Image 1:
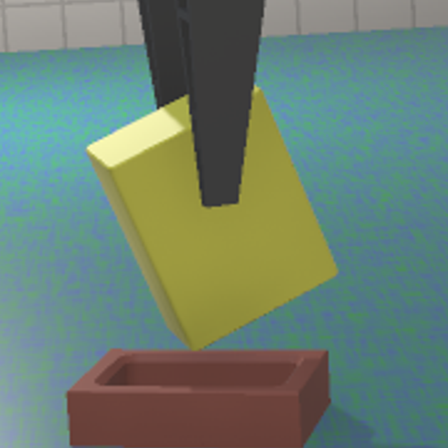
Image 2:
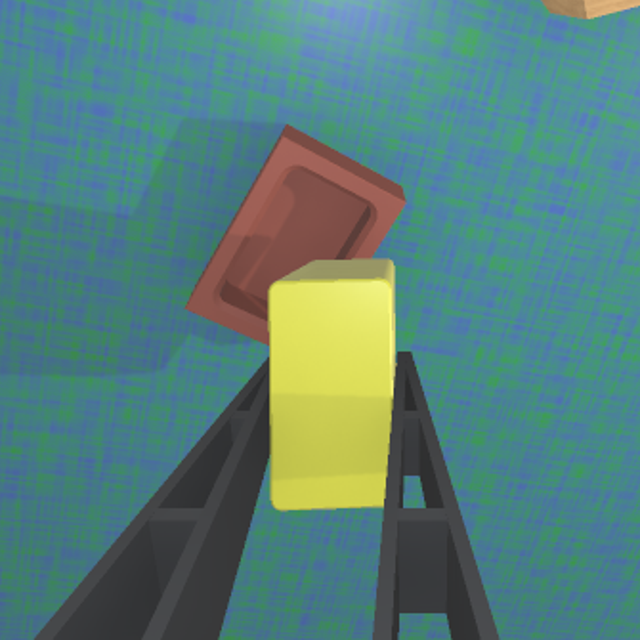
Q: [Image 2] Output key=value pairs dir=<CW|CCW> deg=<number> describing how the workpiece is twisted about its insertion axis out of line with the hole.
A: dir=CCW deg=31.3
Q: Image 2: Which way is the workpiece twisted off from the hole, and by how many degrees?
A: Counterclockwise, 31.3°
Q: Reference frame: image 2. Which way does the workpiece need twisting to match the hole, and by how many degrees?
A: Clockwise, 31.3°
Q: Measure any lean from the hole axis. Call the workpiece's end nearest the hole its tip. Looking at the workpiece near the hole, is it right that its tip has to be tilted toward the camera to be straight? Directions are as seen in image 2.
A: Yes
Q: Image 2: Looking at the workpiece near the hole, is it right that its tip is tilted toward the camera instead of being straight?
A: No
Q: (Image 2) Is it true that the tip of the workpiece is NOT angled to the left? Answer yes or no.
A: yes
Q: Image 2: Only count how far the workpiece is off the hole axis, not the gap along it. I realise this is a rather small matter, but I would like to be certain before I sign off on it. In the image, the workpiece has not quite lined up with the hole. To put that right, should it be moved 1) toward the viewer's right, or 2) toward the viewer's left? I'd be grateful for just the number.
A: 2
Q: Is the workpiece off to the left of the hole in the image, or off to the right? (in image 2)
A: It's off to the right.
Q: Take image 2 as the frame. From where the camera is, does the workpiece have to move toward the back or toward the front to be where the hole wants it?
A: front
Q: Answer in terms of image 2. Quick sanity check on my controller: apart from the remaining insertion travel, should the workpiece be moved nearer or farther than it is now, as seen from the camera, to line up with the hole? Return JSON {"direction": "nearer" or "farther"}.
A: {"direction": "nearer"}
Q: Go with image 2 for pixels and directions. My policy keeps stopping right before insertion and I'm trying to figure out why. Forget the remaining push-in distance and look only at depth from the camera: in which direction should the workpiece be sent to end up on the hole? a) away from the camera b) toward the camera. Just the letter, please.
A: b
